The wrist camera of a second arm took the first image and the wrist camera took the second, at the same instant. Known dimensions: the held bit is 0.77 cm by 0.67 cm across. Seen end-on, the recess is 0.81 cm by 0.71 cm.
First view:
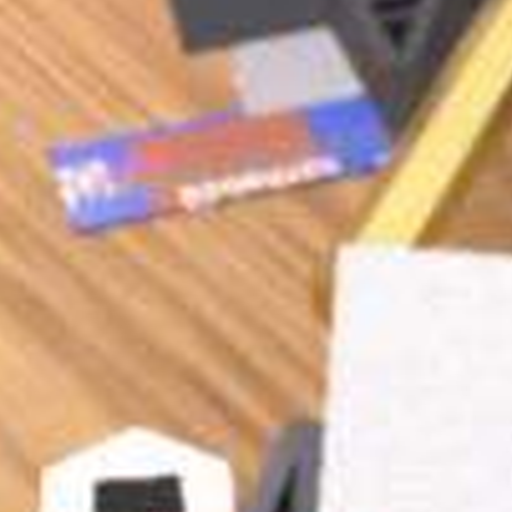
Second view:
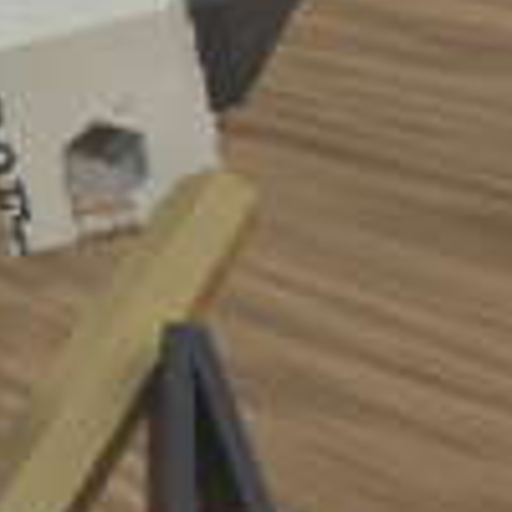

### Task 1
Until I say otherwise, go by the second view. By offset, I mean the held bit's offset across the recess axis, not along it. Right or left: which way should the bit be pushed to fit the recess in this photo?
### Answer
It should be pushed to the left.
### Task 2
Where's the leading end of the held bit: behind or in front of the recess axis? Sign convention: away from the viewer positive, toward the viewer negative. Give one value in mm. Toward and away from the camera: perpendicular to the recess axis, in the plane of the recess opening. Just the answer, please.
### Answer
2
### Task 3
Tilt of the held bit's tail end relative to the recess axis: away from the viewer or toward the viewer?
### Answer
Away
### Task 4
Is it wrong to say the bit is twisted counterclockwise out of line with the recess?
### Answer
Yes
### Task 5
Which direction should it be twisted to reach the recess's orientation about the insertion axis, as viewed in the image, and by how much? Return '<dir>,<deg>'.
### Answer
counterclockwise,17.4
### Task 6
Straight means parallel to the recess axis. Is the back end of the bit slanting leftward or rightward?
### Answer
It slants leftward.
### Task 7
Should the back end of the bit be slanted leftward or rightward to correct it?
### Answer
It should be slanted rightward.
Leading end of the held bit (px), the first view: (344, 311)
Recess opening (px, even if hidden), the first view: (452, 354)
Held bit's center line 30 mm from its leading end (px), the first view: (485, 84)
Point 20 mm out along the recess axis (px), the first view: (457, 165)
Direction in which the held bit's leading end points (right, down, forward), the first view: [-0.41, 0.72, -0.56]
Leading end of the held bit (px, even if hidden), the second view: (217, 203)
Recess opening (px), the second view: (105, 163)
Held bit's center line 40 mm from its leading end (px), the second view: (36, 489)
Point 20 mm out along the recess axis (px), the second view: (109, 264)
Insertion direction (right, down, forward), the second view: [0.07, -0.46, 0.88]
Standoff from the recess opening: 6 mm
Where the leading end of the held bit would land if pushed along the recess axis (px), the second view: (213, 175)
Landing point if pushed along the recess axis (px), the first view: (340, 371)
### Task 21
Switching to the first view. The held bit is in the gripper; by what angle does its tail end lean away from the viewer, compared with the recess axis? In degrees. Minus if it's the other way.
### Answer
2.4
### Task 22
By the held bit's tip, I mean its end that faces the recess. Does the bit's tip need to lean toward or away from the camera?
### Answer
It needs to lean away from the camera.
